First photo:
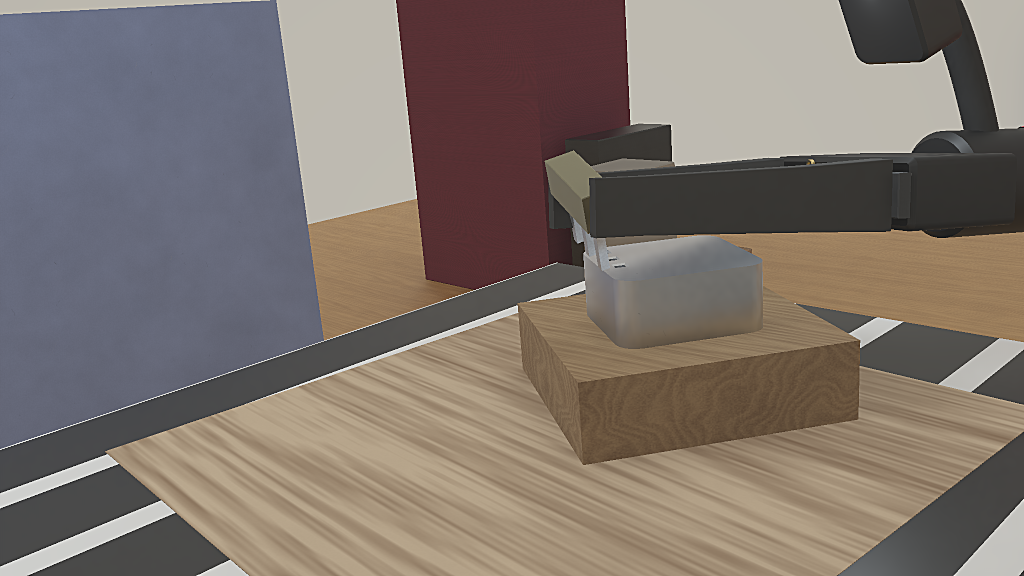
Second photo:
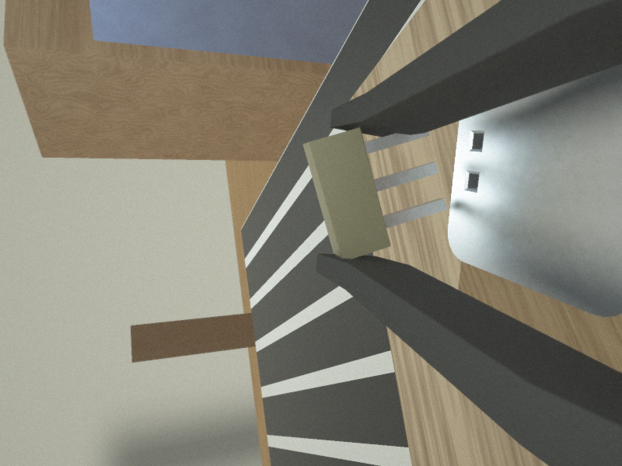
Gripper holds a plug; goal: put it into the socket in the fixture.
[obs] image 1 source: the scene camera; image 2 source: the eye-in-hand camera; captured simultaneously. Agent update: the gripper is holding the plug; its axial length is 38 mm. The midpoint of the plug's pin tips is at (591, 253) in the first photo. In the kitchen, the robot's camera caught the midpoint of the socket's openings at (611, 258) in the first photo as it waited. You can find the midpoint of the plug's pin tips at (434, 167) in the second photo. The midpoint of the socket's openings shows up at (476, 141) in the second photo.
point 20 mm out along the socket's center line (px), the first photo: (609, 212)
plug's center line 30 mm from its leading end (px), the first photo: (580, 190)
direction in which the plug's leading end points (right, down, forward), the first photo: [0.19, 0.80, 0.57]
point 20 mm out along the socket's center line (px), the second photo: (419, 138)
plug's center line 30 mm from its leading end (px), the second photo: (345, 194)
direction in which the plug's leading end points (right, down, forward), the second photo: [0.95, -0.29, 0.11]
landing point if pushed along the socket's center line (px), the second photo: (449, 167)
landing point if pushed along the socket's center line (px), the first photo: (592, 266)
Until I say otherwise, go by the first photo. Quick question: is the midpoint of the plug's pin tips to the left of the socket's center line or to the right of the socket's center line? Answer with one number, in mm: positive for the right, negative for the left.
-8.2
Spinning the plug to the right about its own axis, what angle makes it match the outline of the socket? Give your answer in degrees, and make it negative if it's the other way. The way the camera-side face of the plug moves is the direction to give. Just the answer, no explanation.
-6
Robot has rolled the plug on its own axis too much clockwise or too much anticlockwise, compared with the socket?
anticlockwise
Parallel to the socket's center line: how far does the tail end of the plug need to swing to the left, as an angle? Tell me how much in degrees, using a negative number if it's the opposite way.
-5
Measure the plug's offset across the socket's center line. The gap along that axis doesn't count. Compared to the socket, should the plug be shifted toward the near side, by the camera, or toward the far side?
Toward the far side, 11.5 mm.
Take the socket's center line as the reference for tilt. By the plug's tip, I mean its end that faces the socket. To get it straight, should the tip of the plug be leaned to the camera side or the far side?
Lean it 20° to the camera side.
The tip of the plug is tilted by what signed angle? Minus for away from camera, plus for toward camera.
-20°
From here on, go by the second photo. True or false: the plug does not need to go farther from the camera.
True
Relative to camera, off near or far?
Far
